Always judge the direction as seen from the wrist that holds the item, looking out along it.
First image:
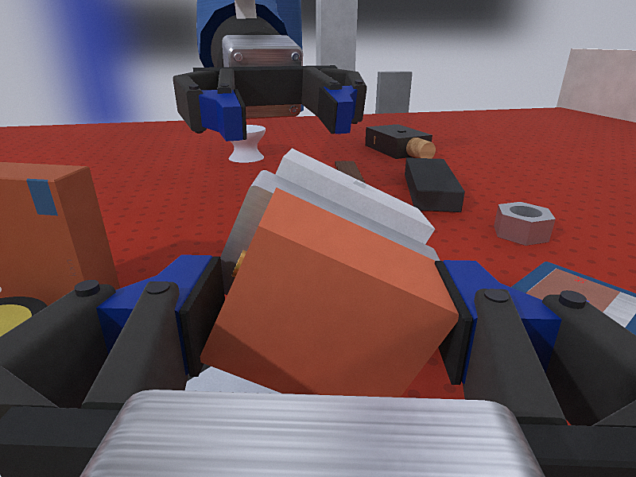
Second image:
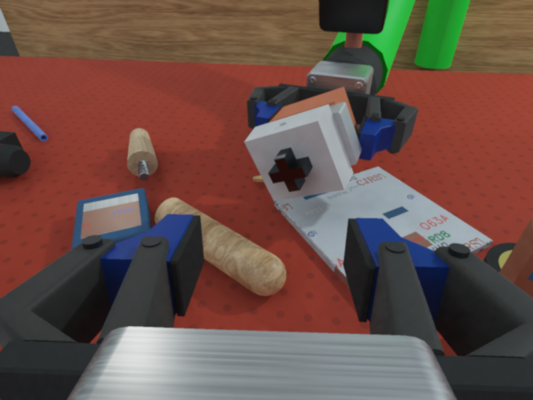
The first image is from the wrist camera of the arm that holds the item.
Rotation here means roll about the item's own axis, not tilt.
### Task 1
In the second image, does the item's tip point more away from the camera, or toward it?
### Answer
Toward
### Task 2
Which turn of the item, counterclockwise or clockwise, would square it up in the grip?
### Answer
Counterclockwise
